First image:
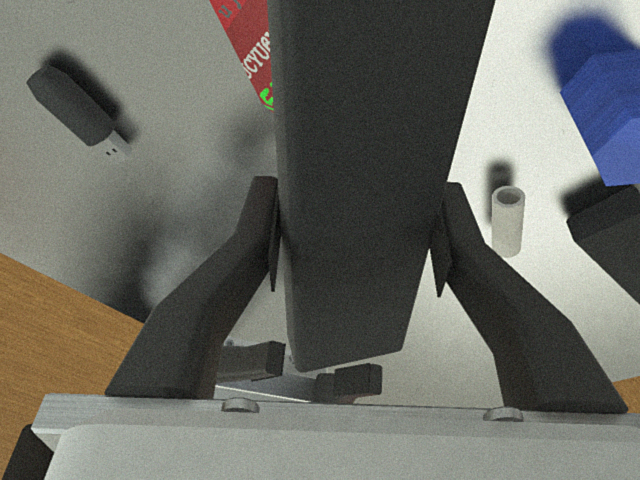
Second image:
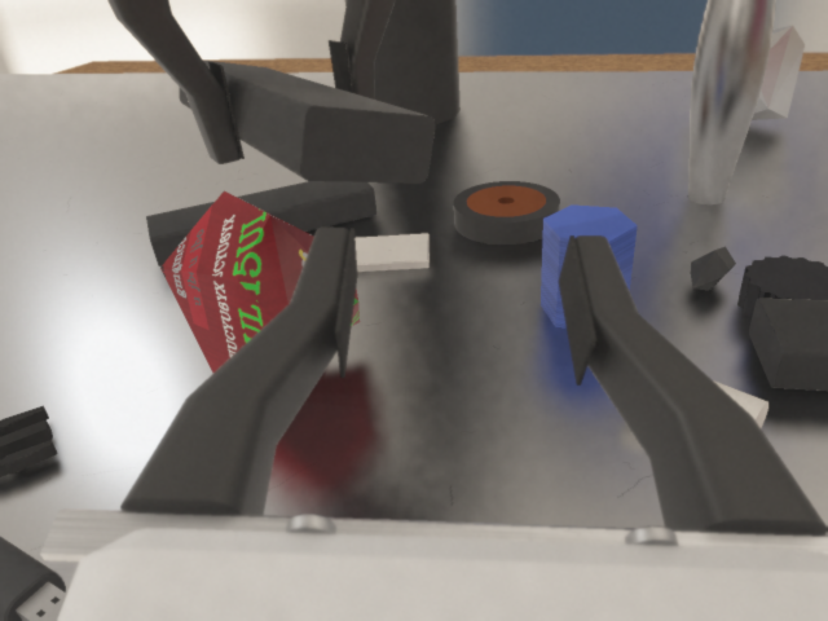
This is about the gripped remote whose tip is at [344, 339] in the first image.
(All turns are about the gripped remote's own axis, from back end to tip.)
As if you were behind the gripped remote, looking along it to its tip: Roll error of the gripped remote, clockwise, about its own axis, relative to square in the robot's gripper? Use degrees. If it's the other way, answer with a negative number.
-16
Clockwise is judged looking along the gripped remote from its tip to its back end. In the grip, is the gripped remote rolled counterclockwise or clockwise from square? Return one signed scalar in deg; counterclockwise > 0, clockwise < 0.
-16
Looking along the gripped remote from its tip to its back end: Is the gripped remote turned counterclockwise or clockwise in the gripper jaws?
clockwise
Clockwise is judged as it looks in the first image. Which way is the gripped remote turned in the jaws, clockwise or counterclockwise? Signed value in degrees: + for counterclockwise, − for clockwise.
+16
